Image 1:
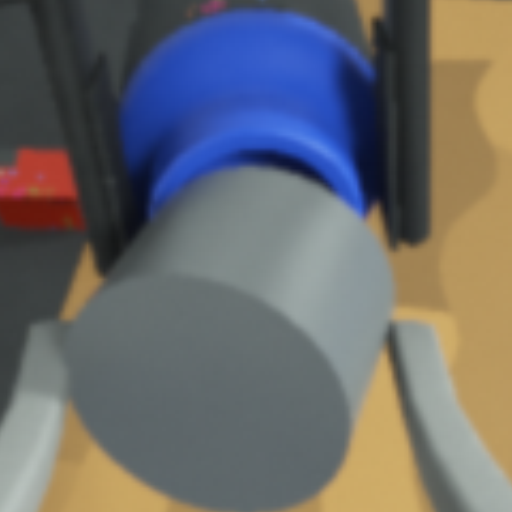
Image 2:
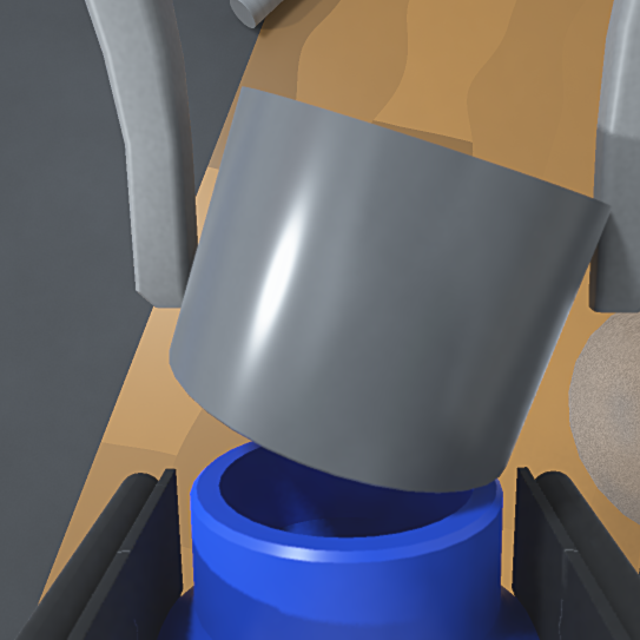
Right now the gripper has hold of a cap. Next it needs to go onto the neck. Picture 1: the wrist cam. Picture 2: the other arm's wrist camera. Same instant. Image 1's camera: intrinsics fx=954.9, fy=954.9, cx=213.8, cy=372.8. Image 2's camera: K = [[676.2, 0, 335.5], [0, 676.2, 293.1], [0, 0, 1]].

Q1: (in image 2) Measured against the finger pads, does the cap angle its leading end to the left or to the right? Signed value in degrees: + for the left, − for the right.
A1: 19

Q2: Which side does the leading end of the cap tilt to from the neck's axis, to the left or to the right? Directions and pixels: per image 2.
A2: left

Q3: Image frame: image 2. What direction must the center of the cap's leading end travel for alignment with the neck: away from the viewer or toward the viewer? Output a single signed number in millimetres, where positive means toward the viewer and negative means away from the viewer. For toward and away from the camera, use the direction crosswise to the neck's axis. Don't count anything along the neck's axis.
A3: 5.7

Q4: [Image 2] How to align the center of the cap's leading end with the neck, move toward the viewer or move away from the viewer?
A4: toward

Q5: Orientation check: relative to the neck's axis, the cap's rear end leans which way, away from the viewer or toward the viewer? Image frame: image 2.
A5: toward

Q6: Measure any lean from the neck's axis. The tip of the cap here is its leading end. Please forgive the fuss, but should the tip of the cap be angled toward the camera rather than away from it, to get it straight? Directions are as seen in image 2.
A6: Yes

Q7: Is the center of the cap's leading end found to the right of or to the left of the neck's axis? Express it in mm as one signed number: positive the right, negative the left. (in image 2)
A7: -0.6
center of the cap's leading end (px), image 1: [265, 286]
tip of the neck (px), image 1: [255, 228]
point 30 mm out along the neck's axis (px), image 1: [262, 357]
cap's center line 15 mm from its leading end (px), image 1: [234, 344]
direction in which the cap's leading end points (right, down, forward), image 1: [0.32, -0.60, 0.73]
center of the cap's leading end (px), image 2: [339, 394]
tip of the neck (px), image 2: [346, 475]
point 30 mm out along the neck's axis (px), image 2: [343, 186]
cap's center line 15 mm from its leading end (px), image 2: [382, 269]
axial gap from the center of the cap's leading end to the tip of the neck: 7.1 mm
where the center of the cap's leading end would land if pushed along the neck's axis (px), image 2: [340, 455]
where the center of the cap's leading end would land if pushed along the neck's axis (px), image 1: [263, 258]
